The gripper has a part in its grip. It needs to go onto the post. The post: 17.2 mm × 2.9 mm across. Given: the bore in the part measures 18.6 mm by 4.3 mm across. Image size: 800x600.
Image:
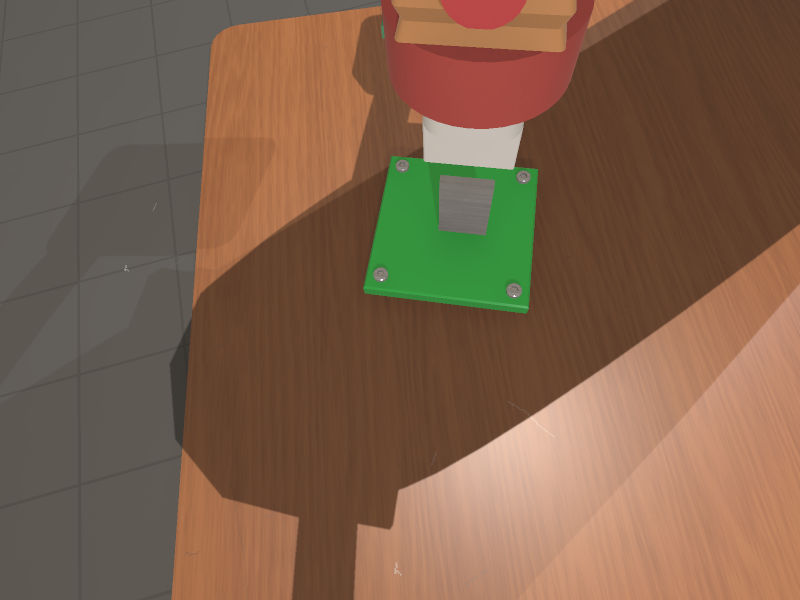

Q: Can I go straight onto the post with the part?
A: Yes. It's lined up and straight, so slide it straight on.

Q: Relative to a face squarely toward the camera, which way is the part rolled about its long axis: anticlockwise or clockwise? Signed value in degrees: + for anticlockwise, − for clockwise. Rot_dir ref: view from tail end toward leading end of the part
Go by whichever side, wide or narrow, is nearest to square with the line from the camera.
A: -2
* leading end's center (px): (470, 150)
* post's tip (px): (467, 181)
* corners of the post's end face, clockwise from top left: (440, 174), (495, 179), (494, 187), (439, 182)
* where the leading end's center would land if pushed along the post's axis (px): (467, 181)
